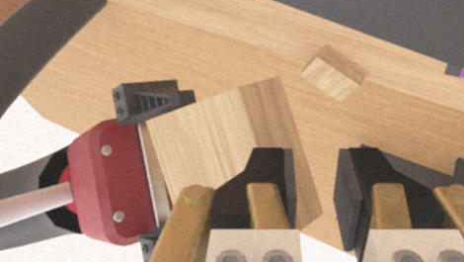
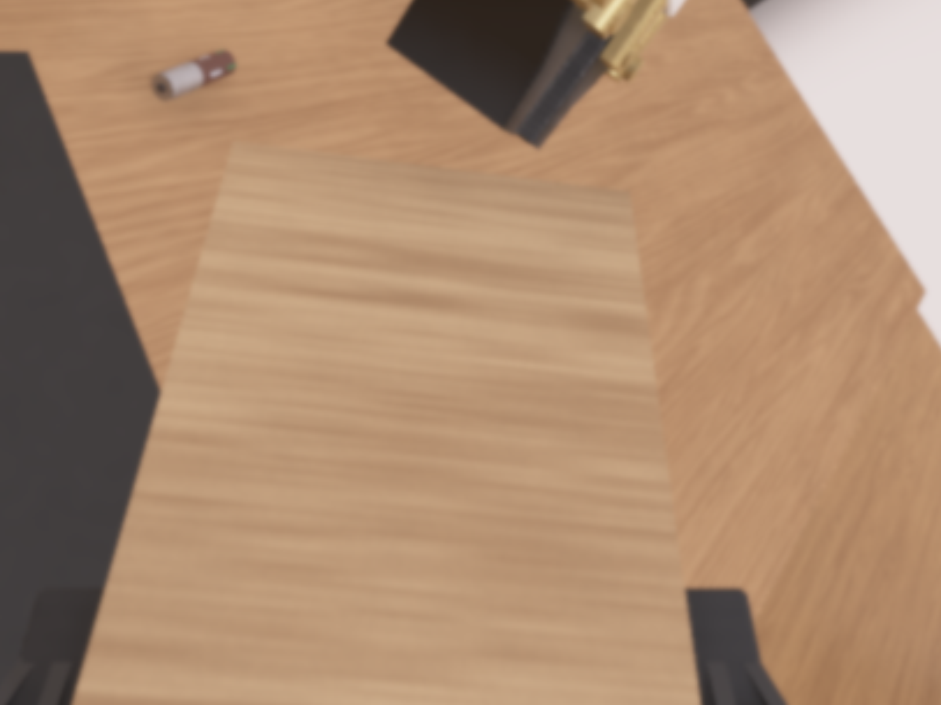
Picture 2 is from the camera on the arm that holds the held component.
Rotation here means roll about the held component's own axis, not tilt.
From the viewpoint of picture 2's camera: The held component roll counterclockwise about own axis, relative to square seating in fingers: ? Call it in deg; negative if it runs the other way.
-8

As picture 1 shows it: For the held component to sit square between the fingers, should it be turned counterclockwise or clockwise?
clockwise

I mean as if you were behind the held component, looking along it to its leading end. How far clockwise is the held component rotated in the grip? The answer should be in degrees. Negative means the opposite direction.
8

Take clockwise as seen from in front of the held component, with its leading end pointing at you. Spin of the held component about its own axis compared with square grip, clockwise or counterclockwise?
counterclockwise
